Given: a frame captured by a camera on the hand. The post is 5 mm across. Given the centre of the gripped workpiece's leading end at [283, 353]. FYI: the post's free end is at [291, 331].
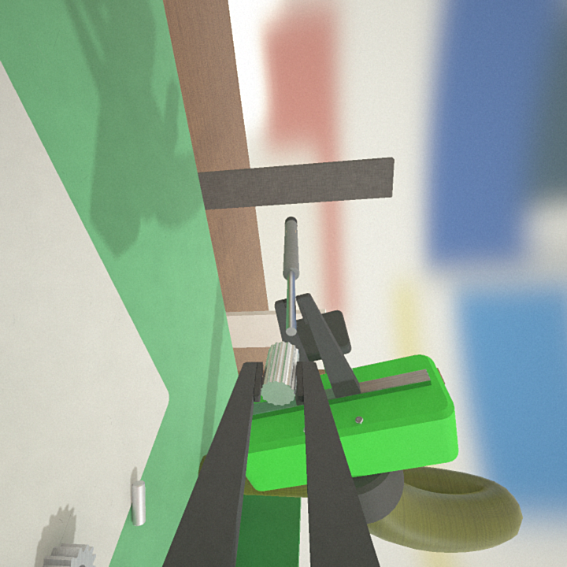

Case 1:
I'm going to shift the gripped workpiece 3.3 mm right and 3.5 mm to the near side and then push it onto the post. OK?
No. Swing the gripped workpiece's back end 5° right and 3° to the near side, pivoting on its leading end. Then make that move, and push it straight on.
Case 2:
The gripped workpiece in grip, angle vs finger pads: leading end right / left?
right
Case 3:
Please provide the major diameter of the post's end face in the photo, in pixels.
11
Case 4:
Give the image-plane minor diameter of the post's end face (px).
8
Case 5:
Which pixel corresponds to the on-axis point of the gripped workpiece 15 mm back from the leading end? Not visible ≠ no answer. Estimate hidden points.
[279, 378]
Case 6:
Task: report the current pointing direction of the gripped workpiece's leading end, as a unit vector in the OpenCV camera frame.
[0.11, -0.52, 0.84]
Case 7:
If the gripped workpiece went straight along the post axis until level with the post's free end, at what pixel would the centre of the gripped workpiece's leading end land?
[284, 337]
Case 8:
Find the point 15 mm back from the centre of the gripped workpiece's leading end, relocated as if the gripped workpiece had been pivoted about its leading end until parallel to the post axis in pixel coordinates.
[283, 376]
